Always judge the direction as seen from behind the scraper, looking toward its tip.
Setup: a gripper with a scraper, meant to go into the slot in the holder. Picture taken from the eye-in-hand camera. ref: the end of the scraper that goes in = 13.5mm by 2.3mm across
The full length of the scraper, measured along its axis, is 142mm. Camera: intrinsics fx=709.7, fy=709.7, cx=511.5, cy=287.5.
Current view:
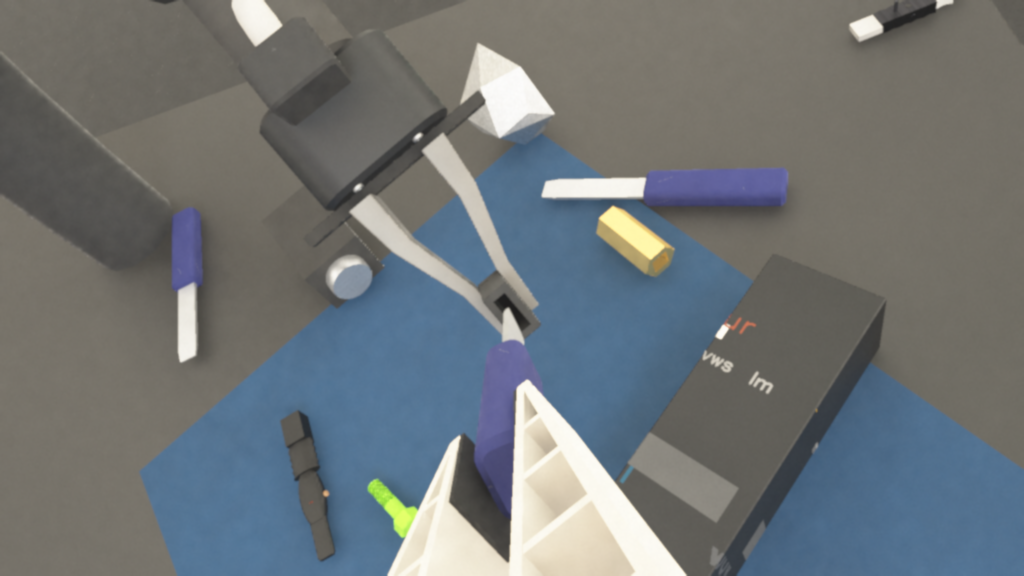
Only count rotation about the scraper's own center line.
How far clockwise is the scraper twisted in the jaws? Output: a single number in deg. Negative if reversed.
15
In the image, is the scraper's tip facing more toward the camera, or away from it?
Away
